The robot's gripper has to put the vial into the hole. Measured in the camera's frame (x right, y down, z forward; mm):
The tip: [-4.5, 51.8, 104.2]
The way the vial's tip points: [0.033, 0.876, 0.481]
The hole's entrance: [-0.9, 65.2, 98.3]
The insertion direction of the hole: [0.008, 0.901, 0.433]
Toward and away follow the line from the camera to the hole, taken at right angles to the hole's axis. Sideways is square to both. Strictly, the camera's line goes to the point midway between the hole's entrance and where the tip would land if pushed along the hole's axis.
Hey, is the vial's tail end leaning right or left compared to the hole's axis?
left
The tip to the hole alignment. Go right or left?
right
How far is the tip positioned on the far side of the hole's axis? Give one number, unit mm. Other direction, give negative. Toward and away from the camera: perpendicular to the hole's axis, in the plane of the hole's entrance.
11
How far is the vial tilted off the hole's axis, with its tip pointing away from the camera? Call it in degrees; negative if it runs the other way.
3
